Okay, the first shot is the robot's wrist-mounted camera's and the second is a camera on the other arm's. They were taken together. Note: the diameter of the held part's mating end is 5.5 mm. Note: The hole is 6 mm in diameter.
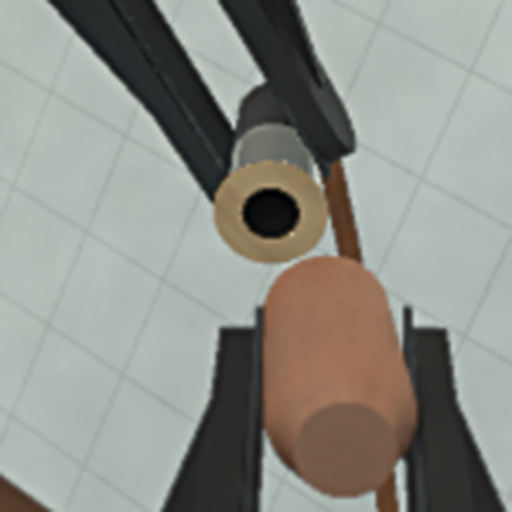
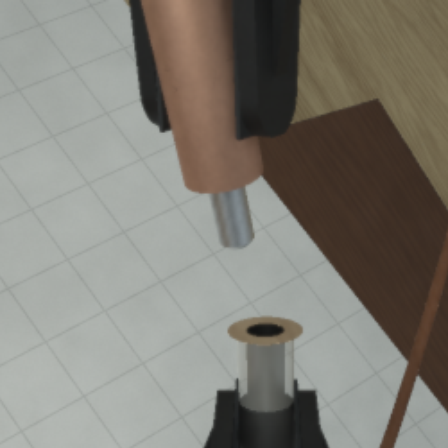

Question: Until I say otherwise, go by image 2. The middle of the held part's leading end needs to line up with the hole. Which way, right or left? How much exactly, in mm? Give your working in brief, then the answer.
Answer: Tip at [237, 243], hole at [265, 330]
Gap along the axis ≈ 12.9 mm
Pushed straight in, it lands at [240, 322]
Its miss has a component of 25.1 px left
Scale that way ≈ 6.33 px/mm
Offset = 25.1 / 6.33 = 4.0 mm
Answer: right, 4.0 mm
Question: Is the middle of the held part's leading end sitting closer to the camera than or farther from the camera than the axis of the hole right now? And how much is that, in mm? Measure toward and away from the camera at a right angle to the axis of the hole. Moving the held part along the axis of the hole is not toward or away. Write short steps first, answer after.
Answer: Image 2: tip at [237, 243], hole at [265, 330]
Image 1: tip at [321, 284], hole at [270, 213]
Let g be the gap along the axis, d the offset away from image 2's camera, and s the offset to the right in image 2
s ≈ -4.0 mm
In image 2 it looks 13.2 mm out along the axis: 0.93 g + 0.37 d + 0.01 s = 13.2
In image 1 it looks 5.3 mm across the axis (right is positive): 0.58 d - 0.82 s = 5.3
Solving: g = 12.9 mm, d = 3.5 mm
Answer: farther, 3.5 mm
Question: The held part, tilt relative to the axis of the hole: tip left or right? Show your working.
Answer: Tip at [237, 243]
30 mm back along its center line: [196, 41]
If it were straight, that would be at [231, 30]
The difference has a component of 35.0 px left
At about 7.39 px/mm, that's 35.0 / 7.39 = 4.7 mm
Its rear end leans asin(4.7 / 30) = 9° that way, so its tip points right
Answer: right
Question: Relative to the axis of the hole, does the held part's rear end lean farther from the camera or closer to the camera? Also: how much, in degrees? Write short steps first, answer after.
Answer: If it were straight, the held part would be seen about 74° from end-on
It's seen about 64° from end-on
Its rear end leans 74 - 64 = 10° closer to the camera, so its tip points farther from the camera
Answer: closer, 10°
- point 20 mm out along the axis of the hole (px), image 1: [264, 312]
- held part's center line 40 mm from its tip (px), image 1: [343, 431]
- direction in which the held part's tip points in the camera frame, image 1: [-0.11, -0.35, 0.93]
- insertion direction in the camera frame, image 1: [-0.05, -0.55, 0.83]
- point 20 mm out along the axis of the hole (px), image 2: [263, 202]
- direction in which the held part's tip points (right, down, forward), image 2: [0.15, 0.78, 0.61]
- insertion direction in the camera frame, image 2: [0.00, 0.89, 0.47]
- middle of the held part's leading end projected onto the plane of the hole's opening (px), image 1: [322, 222]
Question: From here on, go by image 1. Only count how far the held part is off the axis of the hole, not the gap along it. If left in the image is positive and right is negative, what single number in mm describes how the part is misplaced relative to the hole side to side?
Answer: -5.3 mm
